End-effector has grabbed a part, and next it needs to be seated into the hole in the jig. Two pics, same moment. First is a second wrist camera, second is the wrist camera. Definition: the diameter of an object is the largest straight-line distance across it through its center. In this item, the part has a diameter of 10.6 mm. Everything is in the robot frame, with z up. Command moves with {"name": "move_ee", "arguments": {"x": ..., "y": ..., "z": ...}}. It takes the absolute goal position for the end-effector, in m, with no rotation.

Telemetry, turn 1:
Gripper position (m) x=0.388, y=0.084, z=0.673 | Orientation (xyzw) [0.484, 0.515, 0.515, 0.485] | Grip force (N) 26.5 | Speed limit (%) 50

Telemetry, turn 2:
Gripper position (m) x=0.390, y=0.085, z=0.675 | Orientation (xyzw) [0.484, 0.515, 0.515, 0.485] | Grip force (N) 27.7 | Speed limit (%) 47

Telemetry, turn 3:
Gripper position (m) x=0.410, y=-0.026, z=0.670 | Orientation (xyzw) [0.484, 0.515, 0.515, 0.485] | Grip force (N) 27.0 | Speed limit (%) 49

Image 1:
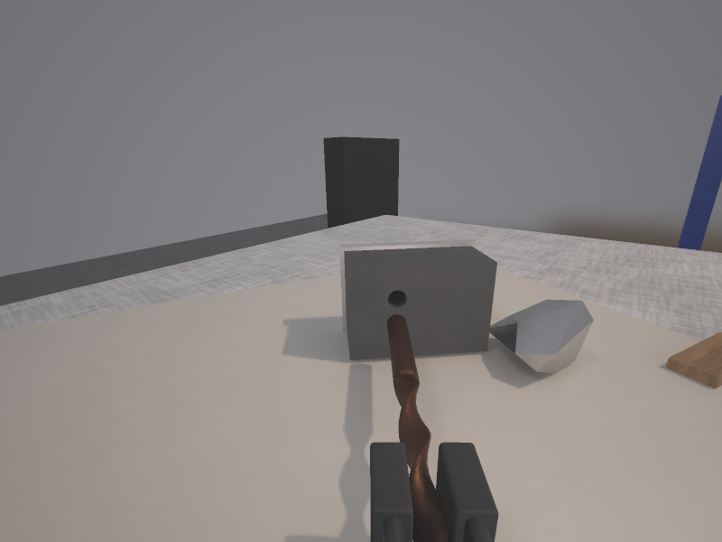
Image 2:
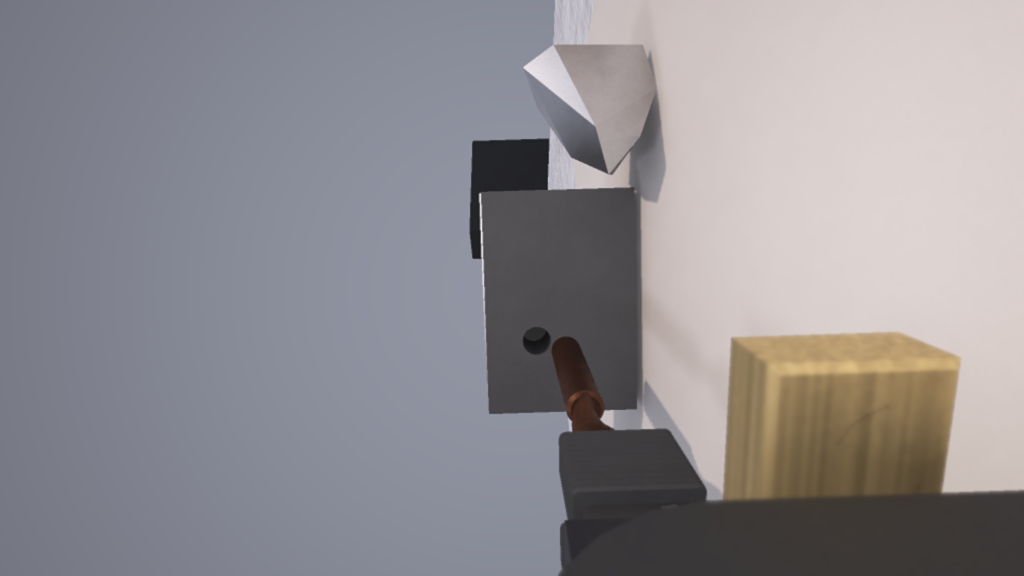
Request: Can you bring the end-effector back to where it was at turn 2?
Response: {"name": "move_ee", "arguments": {"x": 0.390, "y": 0.085, "z": 0.675}}
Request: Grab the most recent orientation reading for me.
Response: [0.484, 0.515, 0.515, 0.485]
